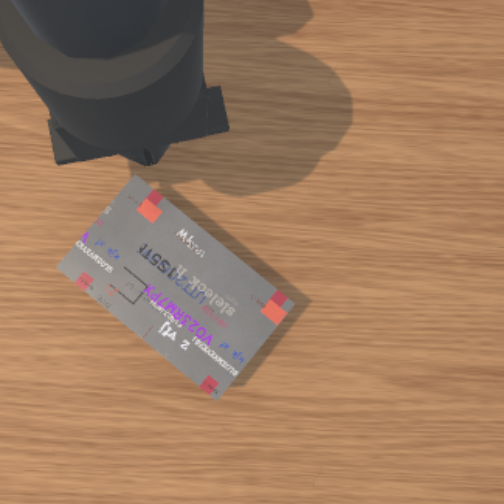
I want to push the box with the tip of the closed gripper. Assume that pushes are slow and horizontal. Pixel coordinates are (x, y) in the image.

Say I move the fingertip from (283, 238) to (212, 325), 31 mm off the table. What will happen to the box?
It slides, and turns clockwise by about 30° (seen from above).

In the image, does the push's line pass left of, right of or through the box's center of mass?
Right of it

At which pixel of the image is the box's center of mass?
(176, 287)

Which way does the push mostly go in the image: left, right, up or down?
down
